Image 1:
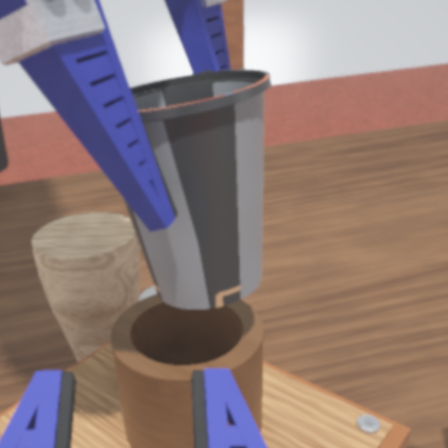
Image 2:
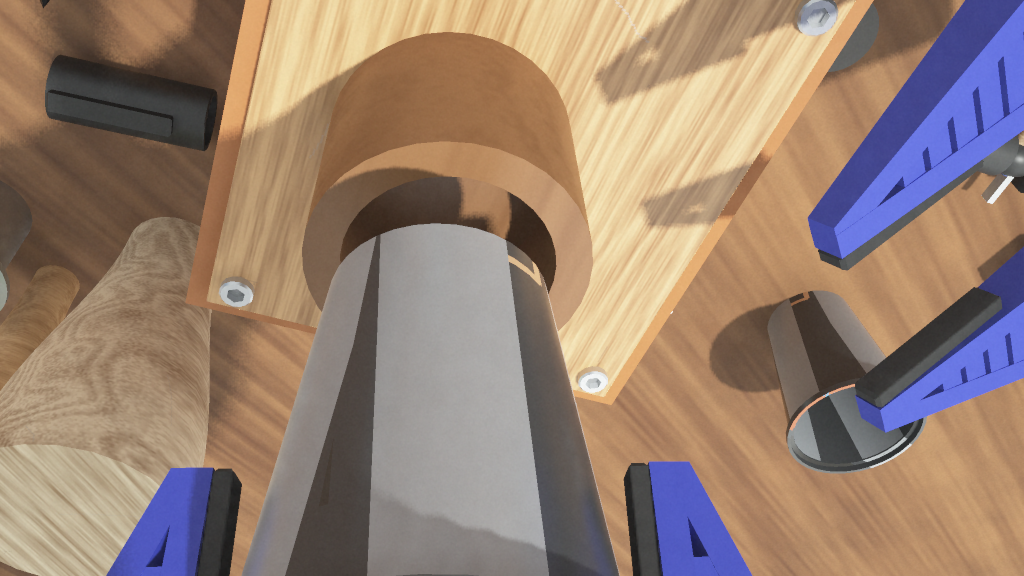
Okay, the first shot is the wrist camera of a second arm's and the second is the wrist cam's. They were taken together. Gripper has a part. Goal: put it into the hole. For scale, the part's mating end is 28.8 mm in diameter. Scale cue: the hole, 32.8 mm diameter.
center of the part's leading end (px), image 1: (208, 280)
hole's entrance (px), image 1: (186, 328)
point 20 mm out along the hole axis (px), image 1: (182, 268)
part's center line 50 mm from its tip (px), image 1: (176, 90)
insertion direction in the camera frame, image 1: [0.07, 0.87, 0.48]
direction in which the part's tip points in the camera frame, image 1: [0.17, 0.88, 0.44]
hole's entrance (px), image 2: (448, 267)
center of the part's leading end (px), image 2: (439, 304)
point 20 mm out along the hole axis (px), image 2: (447, 359)
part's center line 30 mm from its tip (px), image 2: (435, 505)
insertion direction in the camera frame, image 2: [-0.04, -0.64, 0.77]
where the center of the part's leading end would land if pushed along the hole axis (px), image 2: (441, 229)
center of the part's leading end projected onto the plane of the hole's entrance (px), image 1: (210, 331)

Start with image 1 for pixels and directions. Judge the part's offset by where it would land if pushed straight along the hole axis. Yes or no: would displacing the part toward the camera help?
No

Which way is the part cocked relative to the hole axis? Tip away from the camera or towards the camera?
towards

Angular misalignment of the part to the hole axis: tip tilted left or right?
right

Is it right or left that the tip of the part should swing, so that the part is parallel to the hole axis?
left

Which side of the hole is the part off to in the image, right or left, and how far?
Right, 7.0 mm

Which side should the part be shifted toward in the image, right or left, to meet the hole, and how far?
Left, 7.0 mm

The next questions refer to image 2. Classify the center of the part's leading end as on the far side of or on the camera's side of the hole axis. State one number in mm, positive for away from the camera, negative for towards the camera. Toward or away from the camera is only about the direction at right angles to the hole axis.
-7.1
